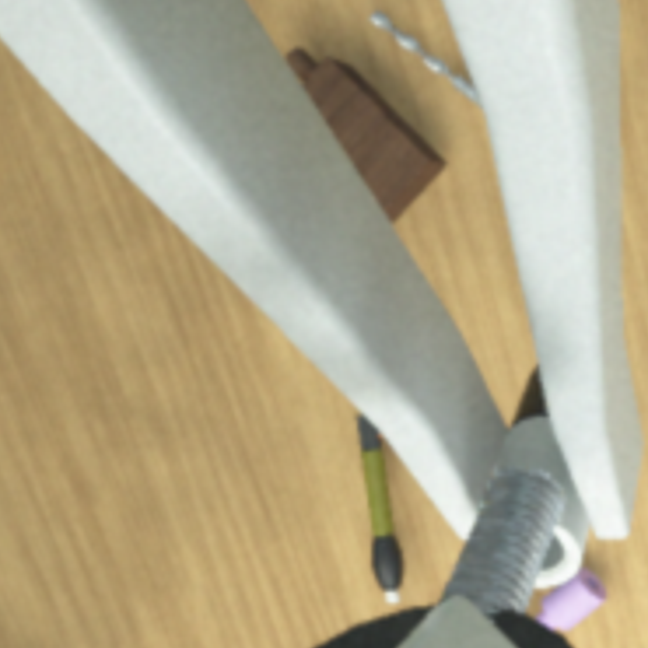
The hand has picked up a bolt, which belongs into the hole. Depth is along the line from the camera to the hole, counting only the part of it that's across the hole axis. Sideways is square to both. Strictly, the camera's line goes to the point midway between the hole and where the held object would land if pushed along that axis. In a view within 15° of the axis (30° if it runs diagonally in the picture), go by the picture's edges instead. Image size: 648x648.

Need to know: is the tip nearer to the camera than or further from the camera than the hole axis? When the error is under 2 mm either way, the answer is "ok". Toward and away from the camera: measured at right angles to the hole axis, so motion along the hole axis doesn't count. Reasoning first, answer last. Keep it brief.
Tip at (529, 489), hole at (524, 551)
Gap along the axis ≈ 1.7 mm
Pushed straight in, it lands at (532, 481)
Its miss has a component of 69.4 px nearer to the camera
Scale that way ≈ 4.74 px/mm
Offset = 69.4 / 4.74 = 14.6 mm
=> nearer
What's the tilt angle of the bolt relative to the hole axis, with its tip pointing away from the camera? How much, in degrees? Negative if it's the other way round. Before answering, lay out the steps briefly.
If it were straight, the bolt would be seen about 47° from end-on
It's seen about 51° from end-on
Its rear end leans 51 - 47 = 4° further from the camera, so its tip points nearer to the camera
=> -4
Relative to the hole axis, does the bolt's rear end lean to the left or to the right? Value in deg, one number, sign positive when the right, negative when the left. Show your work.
Tip at (529, 489)
10 mm back along its center line: (507, 545)
If it were straight, that would be at (511, 543)
The difference has a component of 3.7 px to the left
At about 8.26 px/mm, that's 3.7 / 8.26 = 0.4 mm
Its rear end leans asin(0.4 / 10) = 2° that way, so its tip points to the right
=> -2
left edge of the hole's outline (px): (485, 539)
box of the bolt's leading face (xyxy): [493, 464, 565, 513]
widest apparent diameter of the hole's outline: 80 px
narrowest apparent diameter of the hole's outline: 49 px
